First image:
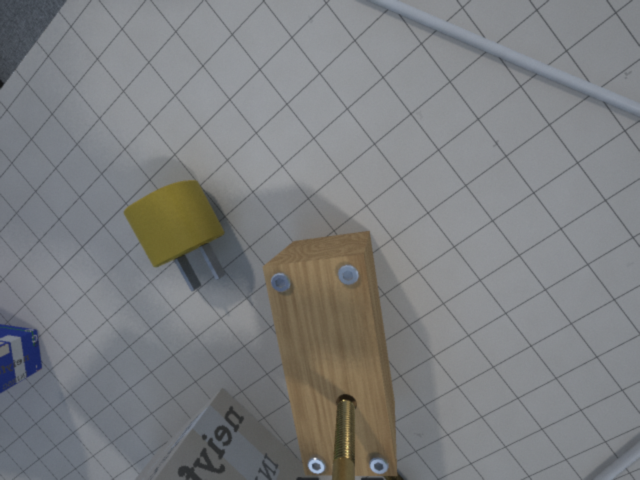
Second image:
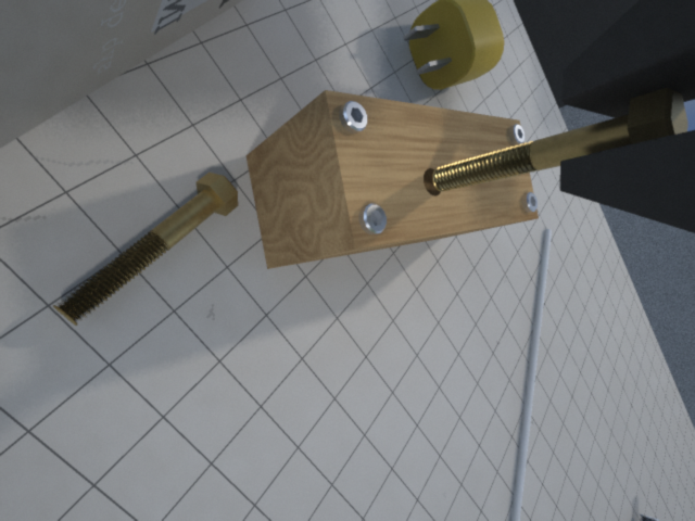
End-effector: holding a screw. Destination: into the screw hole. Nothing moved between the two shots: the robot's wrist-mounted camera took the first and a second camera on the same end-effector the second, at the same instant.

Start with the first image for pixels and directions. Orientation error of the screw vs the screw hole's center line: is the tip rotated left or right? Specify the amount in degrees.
Left, 5°

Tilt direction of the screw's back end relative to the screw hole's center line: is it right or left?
Right

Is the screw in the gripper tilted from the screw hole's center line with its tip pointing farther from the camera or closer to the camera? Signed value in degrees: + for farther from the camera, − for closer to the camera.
1
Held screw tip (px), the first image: (345, 407)
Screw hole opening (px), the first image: (346, 403)
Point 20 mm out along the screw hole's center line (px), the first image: (338, 449)
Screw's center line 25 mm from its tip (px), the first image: (343, 471)
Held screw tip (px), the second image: (439, 179)
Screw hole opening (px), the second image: (432, 182)
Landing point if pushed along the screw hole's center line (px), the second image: (432, 182)
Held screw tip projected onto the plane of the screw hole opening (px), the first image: (346, 403)
